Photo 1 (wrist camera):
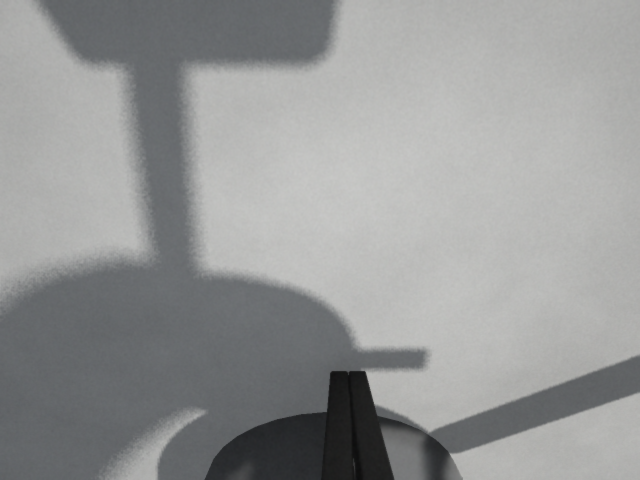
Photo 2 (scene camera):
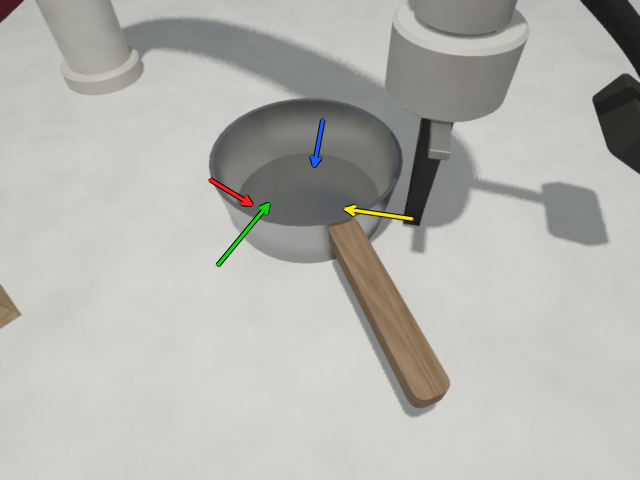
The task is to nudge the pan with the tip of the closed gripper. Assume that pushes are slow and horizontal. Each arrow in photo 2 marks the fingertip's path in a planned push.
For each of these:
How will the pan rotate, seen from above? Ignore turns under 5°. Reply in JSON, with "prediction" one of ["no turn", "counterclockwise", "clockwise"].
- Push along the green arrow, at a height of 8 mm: {"prediction": "clockwise"}
